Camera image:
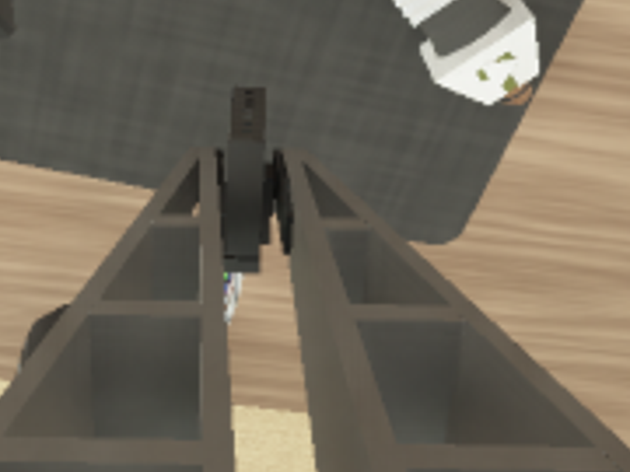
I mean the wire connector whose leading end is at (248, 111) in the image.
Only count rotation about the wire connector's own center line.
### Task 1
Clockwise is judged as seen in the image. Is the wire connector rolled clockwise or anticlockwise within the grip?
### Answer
clockwise
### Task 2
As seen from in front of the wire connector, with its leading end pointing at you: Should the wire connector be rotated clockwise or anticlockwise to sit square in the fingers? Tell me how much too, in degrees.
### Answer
anticlockwise, 4 deg
